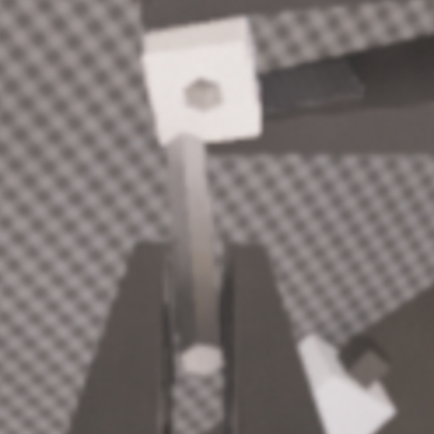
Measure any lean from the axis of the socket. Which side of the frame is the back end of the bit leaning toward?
Right
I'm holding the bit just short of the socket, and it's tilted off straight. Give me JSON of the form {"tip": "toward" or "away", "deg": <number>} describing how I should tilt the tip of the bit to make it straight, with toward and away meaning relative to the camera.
{"tip": "away", "deg": 2.3}
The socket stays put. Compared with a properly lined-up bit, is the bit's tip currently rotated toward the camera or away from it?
The tip is rotated 2.3° toward the camera.
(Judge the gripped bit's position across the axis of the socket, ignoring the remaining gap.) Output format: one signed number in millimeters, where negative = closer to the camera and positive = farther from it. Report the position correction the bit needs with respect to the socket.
-8.8
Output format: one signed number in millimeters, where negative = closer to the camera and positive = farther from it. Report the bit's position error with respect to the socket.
8.8
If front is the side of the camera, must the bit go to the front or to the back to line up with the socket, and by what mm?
To the front, 8.8 mm.
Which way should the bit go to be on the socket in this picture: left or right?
right
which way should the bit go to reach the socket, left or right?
right
